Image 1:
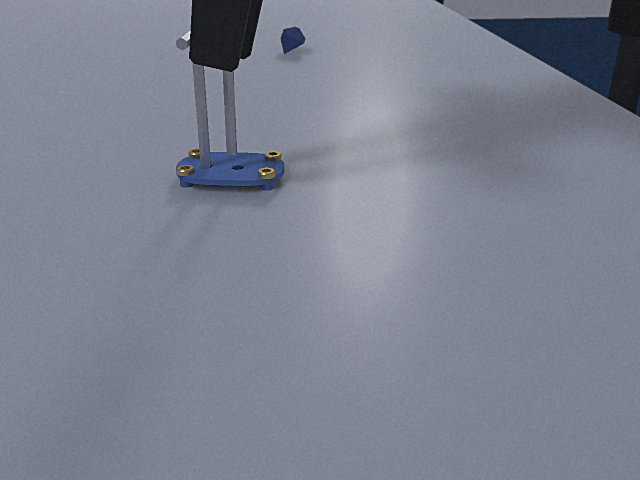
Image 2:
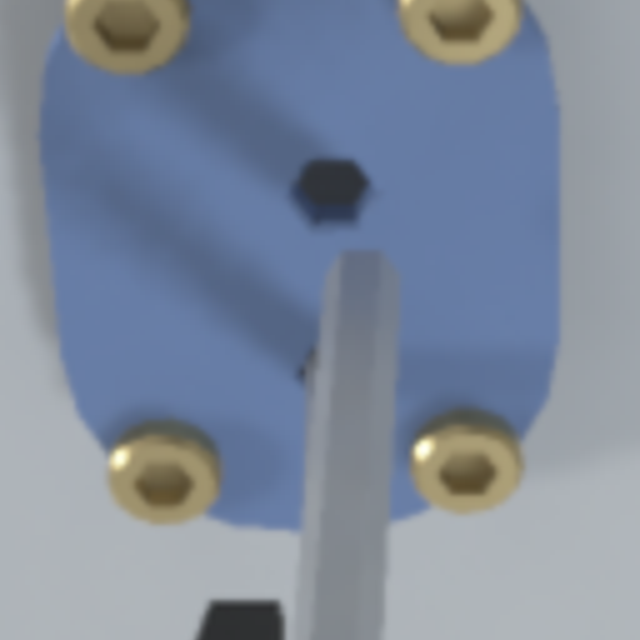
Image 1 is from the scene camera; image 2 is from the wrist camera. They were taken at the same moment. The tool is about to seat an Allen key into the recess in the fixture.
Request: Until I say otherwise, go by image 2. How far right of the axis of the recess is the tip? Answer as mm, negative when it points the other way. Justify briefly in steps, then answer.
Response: Tip at [363, 274], recess at [333, 195]
Gap along the axis ≈ 5.8 mm
Pushed straight in, it lands at [362, 217]
Its miss has a component of 28.4 px right
Scale that way ≈ 17.84 px/mm
Offset = 28.4 / 17.84 = 1.6 mm
Answer: +1.6

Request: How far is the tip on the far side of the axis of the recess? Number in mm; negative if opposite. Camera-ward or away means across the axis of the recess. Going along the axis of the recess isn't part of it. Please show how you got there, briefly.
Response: Image 2: tip at [363, 274], recess at [333, 195]
Image 1: tip at [231, 154], recess at [237, 167]
Let g be the gap along the axis, d the offset away from image 2's camera, and s the offset to the right in image 2
s ≈ 1.6 mm
In image 2 it looks 4.3 mm out along the axis: 0.53 g + 0.85 d - 0.01 s = 4.3
In image 1 it looks 4.9 mm out along the axis: 0.93 g + 0.08 d - 0.36 s = 4.9
Solving: g = 5.8 mm, d = 1.5 mm
Answer: +1.5

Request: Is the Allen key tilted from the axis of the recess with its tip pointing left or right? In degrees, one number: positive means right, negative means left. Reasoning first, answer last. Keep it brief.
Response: Tip at [363, 274]
20 mm back along its center line: [347, 501]
If it were straight, that would be at [366, 501]
The difference has a component of 19.5 px left
At about 20.52 px/mm, that's 19.5 / 20.52 = 1.0 mm
Its back end leans asin(1.0 / 20) = 3° that way, so its tip points right
Answer: +3

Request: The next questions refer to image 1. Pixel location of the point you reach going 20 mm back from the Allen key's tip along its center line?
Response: [229, 102]

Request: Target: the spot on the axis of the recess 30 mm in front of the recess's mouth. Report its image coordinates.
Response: [233, 90]

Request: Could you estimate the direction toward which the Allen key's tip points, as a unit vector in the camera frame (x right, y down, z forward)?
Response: [-0.01, 0.91, 0.42]

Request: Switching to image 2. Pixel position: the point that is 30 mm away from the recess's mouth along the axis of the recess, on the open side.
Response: [333, 532]

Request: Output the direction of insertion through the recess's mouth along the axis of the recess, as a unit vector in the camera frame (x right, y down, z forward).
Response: [-0.06, -0.51, 0.86]

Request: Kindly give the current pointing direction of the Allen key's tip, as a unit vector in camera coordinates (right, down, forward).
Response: [-0.01, -0.51, 0.86]

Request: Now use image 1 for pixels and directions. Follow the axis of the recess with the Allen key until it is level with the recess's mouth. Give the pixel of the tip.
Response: [232, 168]

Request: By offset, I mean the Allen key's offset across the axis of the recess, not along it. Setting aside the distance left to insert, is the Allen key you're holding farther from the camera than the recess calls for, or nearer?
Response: Nearer

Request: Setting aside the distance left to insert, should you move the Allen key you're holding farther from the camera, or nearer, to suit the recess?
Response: Farther
